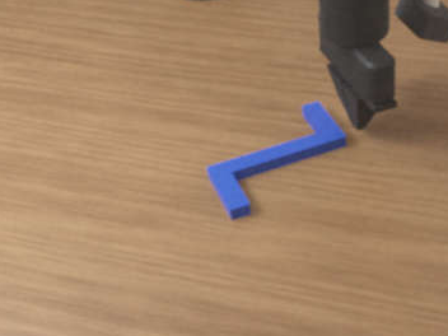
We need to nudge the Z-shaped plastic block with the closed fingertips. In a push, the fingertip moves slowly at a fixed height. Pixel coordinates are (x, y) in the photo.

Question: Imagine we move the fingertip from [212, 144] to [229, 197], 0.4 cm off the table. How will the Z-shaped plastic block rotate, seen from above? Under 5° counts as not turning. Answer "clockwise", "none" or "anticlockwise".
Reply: anticlockwise
